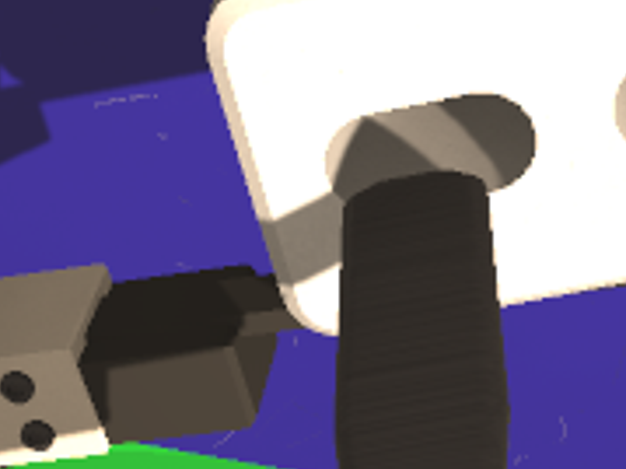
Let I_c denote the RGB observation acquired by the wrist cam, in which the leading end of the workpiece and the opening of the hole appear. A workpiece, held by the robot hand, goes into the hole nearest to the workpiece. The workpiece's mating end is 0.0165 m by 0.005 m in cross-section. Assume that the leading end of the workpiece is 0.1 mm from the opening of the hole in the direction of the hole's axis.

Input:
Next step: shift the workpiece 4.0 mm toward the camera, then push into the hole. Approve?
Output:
Yes. It's already straight, so go ahead.
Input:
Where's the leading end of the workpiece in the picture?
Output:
(414, 186)
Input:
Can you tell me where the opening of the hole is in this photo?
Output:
(430, 153)
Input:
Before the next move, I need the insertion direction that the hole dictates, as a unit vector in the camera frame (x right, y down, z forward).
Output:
[-0.03, -0.57, 0.82]
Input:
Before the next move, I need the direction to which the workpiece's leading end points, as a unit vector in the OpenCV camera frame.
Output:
[-0.03, -0.57, 0.82]
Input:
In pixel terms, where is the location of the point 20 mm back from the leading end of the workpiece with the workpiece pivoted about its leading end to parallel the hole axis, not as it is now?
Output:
(417, 277)
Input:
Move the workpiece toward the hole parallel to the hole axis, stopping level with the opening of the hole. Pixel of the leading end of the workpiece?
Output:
(414, 186)
